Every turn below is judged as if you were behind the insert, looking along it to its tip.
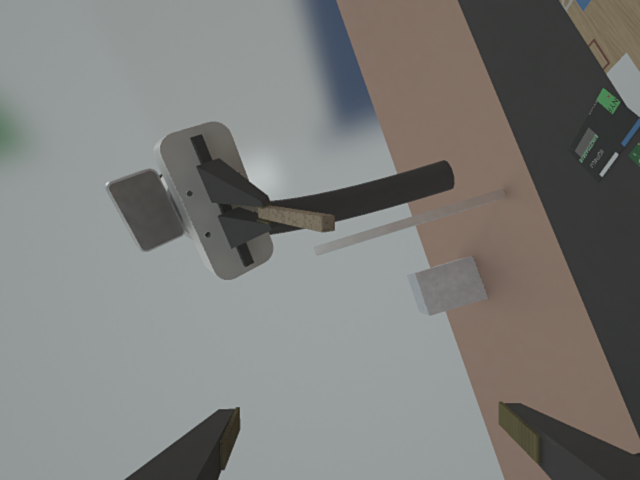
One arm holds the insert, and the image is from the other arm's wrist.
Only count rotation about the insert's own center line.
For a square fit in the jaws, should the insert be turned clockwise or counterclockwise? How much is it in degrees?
clockwise, 17.5°
